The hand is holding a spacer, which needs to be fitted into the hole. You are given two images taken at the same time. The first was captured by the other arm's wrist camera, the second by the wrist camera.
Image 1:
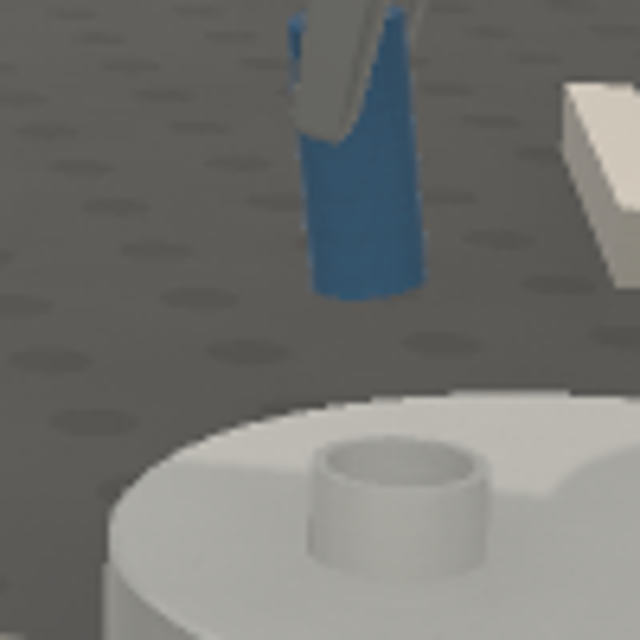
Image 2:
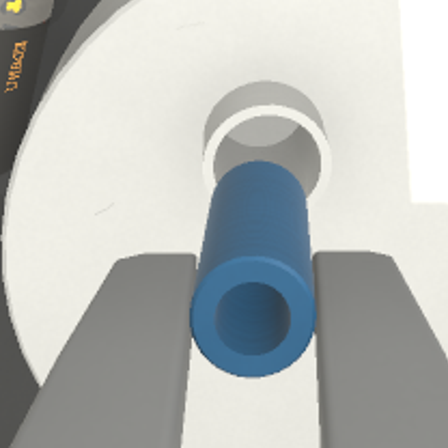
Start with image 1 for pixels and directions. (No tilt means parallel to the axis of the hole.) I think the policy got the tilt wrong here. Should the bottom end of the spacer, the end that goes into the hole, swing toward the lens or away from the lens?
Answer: toward
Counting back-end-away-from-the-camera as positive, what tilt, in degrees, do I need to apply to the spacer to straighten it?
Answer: 2.2 degrees
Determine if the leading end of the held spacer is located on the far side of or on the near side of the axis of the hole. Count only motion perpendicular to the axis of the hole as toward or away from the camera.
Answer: Near side
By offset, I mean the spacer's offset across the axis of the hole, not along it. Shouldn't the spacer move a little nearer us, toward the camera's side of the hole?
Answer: No
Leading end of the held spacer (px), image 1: [369, 281]
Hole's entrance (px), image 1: [401, 463]
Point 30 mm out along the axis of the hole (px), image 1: [417, 146]
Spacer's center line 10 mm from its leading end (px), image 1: [359, 175]
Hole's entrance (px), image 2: [267, 166]
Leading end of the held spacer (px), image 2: [258, 208]
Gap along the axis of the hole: 17.5 mm
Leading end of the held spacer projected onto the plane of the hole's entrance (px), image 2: [252, 142]
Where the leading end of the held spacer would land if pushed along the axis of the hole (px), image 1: [360, 465]
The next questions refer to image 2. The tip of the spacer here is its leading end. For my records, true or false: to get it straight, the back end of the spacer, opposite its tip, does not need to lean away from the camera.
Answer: False
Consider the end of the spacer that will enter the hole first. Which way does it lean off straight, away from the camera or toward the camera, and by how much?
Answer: Away from the camera, 7.0°
